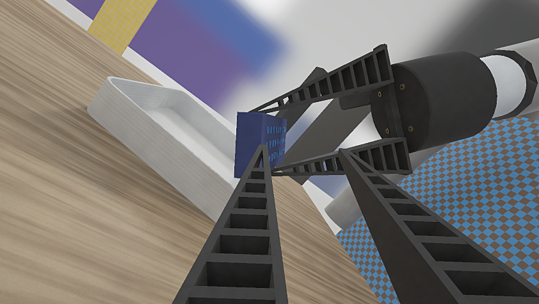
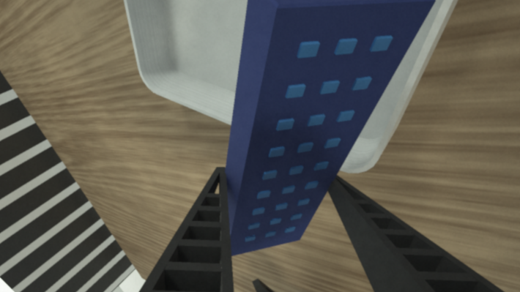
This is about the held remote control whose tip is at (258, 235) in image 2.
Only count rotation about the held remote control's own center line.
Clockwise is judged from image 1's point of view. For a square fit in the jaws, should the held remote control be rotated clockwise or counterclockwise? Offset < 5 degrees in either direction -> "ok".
counterclockwise
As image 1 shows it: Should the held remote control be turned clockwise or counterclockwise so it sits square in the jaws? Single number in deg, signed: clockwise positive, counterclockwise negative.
-17
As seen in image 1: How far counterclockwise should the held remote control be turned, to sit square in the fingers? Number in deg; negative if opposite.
17
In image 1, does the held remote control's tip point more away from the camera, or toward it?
toward
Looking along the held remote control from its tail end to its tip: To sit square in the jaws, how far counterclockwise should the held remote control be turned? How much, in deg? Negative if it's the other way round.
-17
